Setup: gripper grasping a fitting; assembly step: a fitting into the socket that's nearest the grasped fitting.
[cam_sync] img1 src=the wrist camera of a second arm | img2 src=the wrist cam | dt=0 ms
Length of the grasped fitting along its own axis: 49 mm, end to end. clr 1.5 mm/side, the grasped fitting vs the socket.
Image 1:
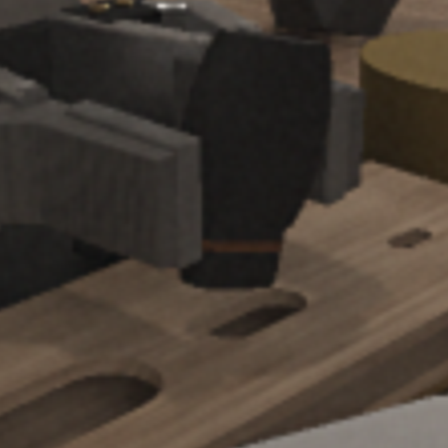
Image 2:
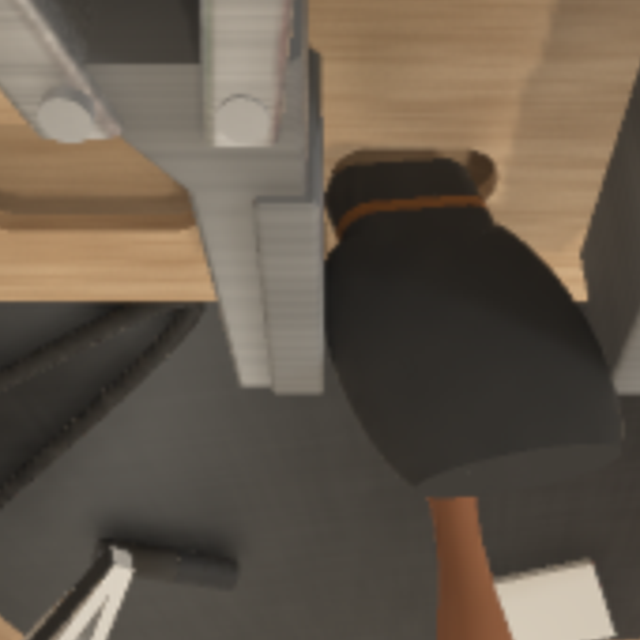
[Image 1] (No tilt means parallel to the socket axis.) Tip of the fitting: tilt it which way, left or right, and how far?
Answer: 10.7° to the right
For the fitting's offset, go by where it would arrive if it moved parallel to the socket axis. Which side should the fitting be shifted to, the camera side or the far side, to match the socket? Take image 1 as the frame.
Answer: The camera side, 1.0 mm.
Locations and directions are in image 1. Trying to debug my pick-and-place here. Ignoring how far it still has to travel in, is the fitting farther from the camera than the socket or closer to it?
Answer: Farther
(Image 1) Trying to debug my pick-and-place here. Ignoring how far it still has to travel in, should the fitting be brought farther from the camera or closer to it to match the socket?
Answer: Closer
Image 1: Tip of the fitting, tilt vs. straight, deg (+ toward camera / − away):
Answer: 11.4°
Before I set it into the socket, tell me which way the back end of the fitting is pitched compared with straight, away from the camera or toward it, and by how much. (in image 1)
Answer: Away from the camera by 11.4°
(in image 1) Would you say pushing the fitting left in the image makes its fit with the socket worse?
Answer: Yes
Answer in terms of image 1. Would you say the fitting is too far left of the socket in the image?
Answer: Yes
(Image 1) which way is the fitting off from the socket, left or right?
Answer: left
